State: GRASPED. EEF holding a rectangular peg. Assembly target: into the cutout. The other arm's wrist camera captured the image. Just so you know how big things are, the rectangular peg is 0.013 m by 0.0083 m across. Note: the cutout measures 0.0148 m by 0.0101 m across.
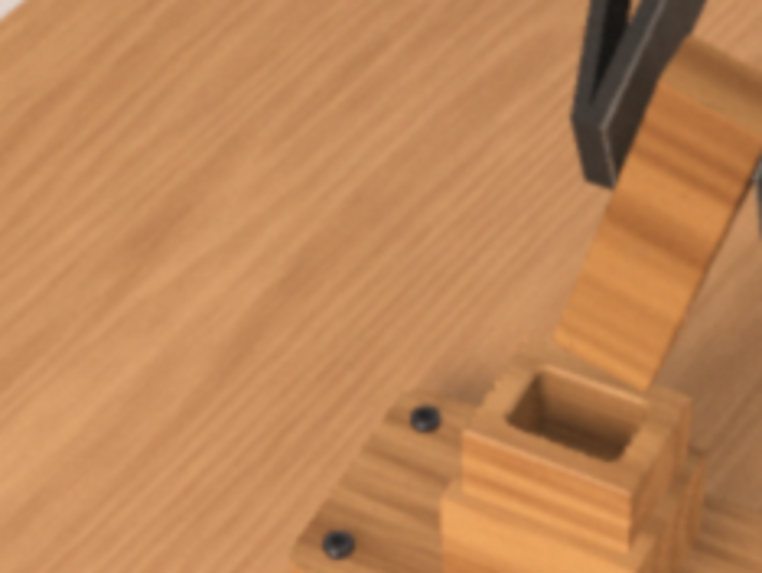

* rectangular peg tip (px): (612, 344)
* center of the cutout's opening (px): (577, 413)
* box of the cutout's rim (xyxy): [503, 364, 650, 462]
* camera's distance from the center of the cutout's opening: 30.7 cm
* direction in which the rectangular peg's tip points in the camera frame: [-0.27, 0.50, 0.82]
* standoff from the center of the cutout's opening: 7.4 mm
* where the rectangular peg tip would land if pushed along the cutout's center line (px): (610, 386)

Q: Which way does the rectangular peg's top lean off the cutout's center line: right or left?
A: right

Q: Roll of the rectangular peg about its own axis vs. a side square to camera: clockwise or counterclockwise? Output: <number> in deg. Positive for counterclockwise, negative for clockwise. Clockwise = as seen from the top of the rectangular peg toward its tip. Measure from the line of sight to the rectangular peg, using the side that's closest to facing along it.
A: -5

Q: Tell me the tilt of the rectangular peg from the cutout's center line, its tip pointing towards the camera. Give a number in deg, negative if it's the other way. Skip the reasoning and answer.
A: -6

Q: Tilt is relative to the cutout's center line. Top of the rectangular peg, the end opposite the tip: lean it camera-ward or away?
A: Away

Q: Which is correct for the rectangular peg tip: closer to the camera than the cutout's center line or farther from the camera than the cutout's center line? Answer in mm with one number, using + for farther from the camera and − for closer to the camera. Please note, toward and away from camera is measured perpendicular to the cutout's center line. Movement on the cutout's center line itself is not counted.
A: 4.5

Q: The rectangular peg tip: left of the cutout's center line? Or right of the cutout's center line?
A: right
